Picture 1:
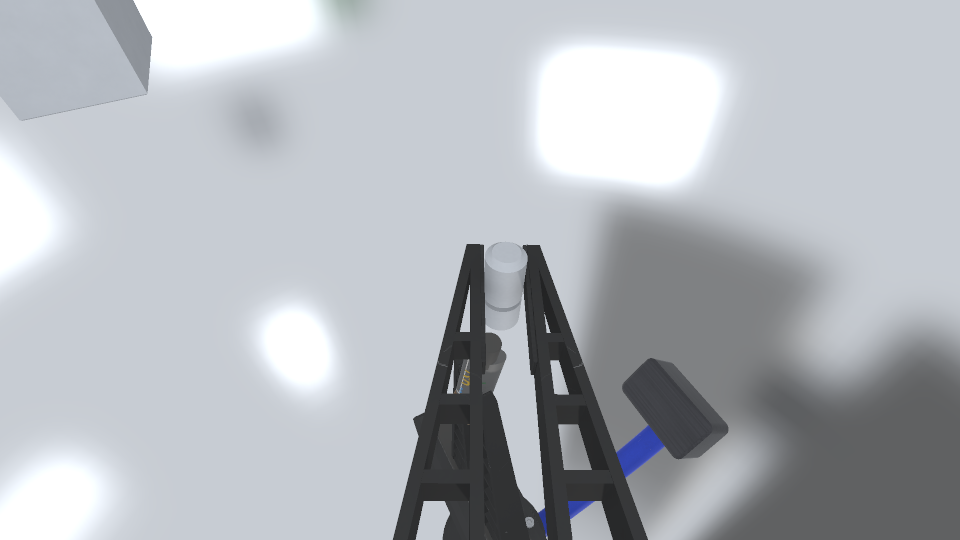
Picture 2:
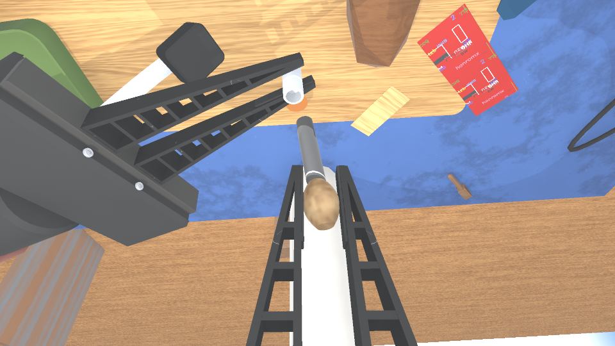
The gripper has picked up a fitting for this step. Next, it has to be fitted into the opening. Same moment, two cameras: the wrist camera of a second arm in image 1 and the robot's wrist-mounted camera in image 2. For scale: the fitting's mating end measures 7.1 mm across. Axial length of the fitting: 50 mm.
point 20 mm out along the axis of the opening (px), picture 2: (295, 125)
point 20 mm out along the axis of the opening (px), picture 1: (495, 357)
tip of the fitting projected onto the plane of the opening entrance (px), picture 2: (301, 96)
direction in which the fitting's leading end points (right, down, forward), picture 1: [0.15, -0.63, -0.76]
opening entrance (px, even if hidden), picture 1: (500, 316)
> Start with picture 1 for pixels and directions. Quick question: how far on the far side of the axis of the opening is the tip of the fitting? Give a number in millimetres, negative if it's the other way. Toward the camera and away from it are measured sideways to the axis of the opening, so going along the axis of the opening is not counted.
3
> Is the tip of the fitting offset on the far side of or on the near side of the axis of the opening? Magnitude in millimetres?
far side, 3 mm
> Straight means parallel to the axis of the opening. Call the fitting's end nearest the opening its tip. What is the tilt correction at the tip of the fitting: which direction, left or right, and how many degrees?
Left, 7.2°
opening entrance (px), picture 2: (293, 96)
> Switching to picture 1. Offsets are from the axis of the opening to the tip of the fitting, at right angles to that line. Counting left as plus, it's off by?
2 mm
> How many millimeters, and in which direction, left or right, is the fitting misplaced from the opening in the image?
2 mm, left
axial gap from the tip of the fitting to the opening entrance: 17 mm
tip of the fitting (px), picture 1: (490, 342)
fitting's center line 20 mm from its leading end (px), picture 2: (311, 158)
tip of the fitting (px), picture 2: (304, 121)
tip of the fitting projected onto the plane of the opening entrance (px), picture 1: (493, 305)
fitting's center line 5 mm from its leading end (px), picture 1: (487, 351)
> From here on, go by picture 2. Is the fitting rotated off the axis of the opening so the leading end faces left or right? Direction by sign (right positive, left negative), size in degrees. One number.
-4.3
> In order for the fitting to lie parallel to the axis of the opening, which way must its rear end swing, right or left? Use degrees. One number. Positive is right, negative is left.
-4.3
